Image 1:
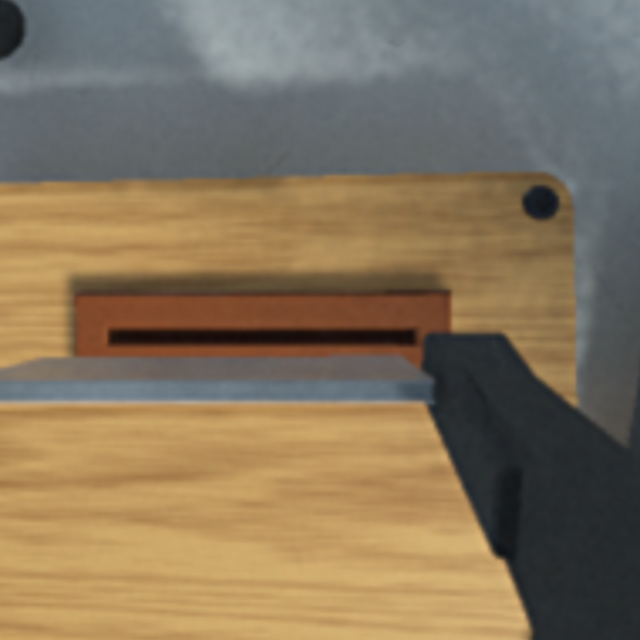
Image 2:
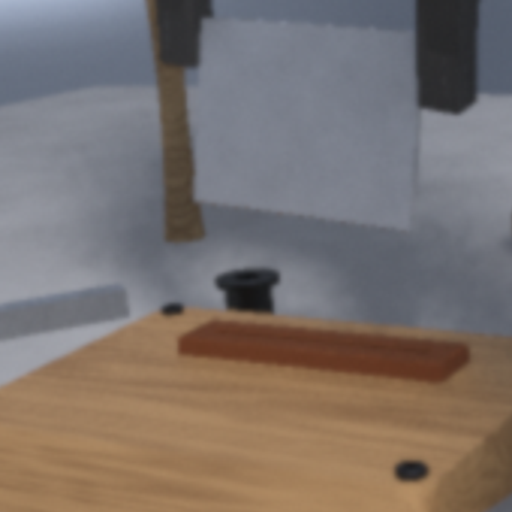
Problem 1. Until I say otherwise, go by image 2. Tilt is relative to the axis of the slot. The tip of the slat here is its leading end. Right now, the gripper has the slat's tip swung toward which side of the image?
Left
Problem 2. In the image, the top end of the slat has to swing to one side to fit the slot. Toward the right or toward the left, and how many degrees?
Toward the left, 7°
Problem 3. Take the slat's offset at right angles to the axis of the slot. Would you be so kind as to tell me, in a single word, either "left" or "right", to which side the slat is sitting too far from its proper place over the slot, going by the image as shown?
left
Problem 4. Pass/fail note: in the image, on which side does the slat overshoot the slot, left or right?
Left
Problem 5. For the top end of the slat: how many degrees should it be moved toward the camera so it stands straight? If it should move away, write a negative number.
+2°
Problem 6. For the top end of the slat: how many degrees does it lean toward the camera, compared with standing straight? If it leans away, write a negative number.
-2°
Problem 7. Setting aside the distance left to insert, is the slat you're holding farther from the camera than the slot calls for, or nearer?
Farther
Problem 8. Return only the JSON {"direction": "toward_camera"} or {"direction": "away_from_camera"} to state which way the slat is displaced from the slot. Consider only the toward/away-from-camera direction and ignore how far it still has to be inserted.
{"direction": "away_from_camera"}
